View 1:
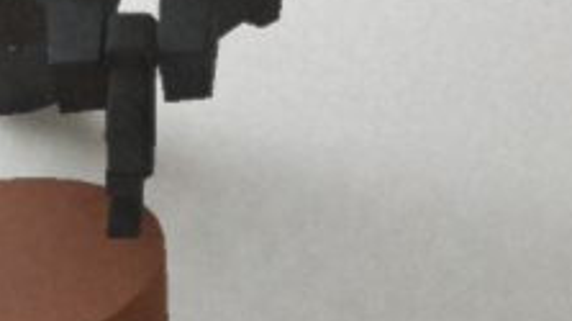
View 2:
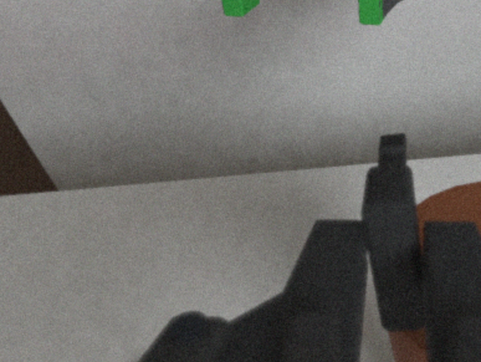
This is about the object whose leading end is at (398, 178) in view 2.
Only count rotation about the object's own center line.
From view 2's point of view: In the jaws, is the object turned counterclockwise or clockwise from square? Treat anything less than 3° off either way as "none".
counterclockwise
